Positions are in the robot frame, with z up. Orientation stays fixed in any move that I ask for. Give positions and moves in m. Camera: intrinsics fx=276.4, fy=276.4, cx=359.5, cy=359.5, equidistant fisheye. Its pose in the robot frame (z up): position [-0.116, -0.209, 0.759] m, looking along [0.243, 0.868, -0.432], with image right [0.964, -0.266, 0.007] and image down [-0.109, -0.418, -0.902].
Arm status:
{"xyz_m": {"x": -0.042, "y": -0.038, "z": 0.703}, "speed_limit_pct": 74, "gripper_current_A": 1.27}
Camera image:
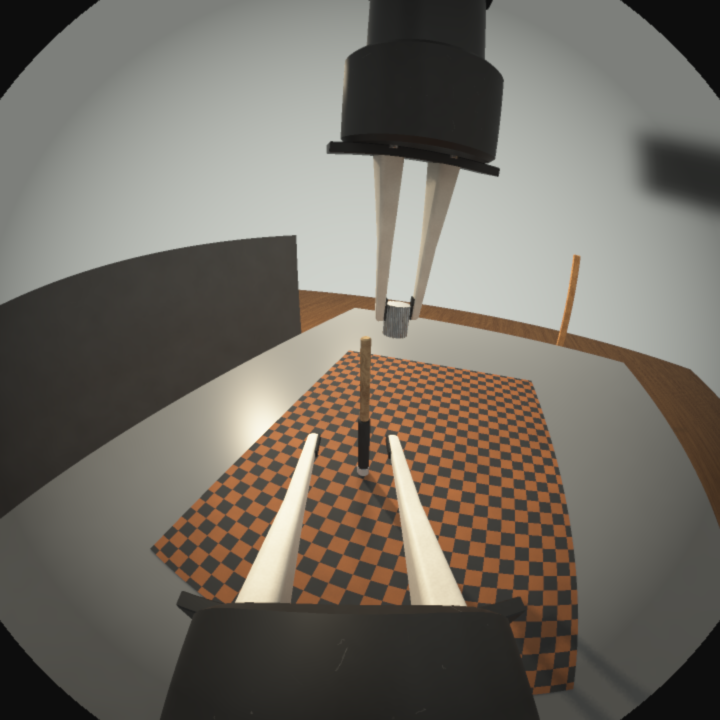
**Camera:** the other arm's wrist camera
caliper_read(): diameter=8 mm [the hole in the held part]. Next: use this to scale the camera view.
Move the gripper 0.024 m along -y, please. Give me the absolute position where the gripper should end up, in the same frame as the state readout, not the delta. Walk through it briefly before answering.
Now at {"x": -0.042, "y": -0.038, "z": 0.703}
Move by {"x": 0.000, "y": -0.024, "z": 0.000}
x: -0.042 + 0.000 = -0.042
y: -0.038 - 0.024 = -0.062
z: 0.703 + 0.000 = 0.703
Answer: {"x": -0.042, "y": -0.062, "z": 0.703}
